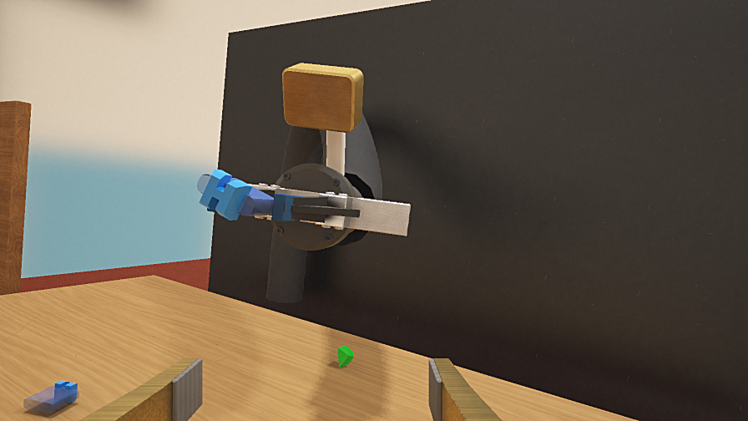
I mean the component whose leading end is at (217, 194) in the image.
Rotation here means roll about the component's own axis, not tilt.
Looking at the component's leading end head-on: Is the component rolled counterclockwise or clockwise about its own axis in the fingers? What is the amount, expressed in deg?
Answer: clockwise, 20°
